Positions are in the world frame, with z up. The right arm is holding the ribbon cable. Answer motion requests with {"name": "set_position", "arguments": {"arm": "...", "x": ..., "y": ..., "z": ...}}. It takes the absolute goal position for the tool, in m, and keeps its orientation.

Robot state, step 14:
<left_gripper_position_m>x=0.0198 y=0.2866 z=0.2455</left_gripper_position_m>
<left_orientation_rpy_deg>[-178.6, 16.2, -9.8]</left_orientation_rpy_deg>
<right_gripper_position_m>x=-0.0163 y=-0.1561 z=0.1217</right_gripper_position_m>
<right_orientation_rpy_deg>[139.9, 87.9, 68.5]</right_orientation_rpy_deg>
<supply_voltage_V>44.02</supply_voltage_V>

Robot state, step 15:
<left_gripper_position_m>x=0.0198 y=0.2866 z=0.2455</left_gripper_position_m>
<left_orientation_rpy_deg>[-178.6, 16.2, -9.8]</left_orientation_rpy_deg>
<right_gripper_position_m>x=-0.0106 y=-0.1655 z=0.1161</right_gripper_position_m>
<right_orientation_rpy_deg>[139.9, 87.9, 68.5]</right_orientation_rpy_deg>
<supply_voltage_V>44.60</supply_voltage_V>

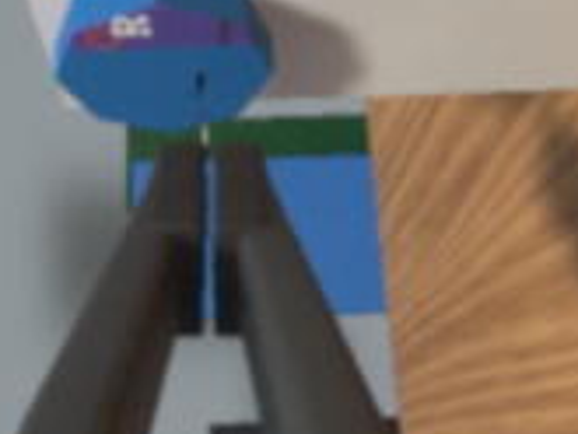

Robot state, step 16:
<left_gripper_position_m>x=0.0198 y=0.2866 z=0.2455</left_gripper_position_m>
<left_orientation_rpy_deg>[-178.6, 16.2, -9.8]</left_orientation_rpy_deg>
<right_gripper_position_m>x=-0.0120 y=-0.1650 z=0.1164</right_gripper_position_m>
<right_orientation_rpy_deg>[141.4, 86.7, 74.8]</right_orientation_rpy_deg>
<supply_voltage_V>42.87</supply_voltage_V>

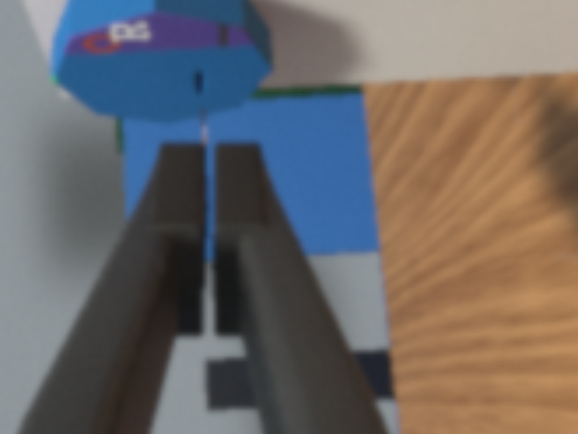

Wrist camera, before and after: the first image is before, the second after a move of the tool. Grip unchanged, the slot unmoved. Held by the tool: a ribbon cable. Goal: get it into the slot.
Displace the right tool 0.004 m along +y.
{"name": "set_position", "arguments": {"arm": "right", "x": -0.0120, "y": -0.1610, "z": 0.1164}}
